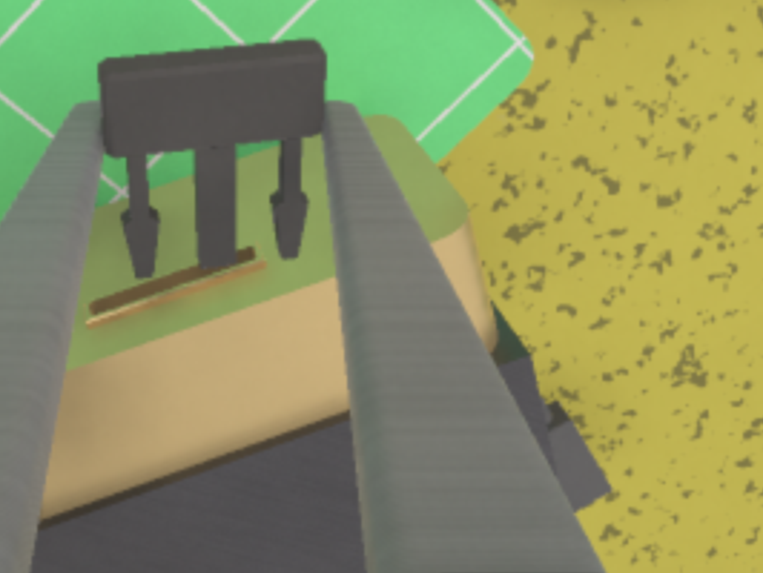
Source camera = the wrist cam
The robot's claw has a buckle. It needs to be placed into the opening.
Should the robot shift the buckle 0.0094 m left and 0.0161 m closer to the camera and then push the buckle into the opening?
Not yet. That move goes the wrong way. Tilt the buckle's tail end 14 degrees left and 11 degrees farther from the camera, pivoting on its leading end. Move the buckle 0.0094 m left and 0.0161 m farther from the camera. Then slide it straight in.
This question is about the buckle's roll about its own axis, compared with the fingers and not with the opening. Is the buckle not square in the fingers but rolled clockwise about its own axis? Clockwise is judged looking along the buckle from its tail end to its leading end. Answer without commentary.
No
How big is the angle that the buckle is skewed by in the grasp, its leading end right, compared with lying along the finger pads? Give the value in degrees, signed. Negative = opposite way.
0
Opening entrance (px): (172, 280)
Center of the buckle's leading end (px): (216, 261)
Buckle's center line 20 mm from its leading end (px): (214, 175)
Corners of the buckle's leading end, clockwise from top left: (133, 264), (293, 243), (299, 258), (135, 279)
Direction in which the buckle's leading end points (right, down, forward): [0.00, 0.84, 0.54]
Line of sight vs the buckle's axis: 50 degrees
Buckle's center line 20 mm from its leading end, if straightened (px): (185, 172)
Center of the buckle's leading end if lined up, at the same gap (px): (157, 239)
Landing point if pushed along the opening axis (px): (231, 304)
